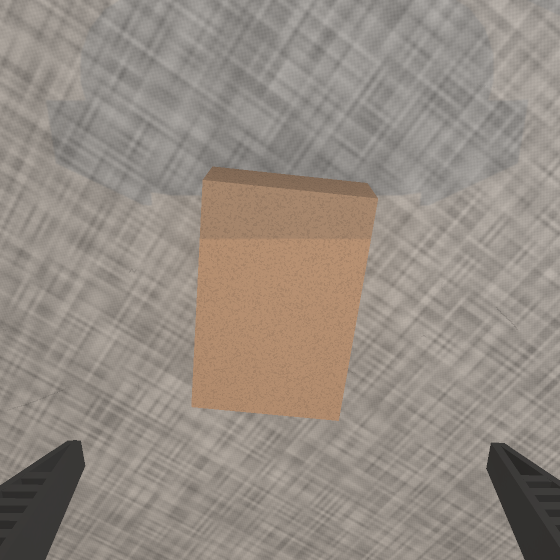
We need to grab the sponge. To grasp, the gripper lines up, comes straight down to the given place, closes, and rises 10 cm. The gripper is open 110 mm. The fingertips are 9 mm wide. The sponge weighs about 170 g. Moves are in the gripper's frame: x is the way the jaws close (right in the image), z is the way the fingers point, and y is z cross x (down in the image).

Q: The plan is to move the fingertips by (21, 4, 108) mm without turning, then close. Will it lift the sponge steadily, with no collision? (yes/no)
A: no

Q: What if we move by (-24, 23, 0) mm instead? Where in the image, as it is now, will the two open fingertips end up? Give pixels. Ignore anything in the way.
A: (13, 516) and (394, 519)

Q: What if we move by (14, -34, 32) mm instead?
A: (152, 291) and (515, 292)
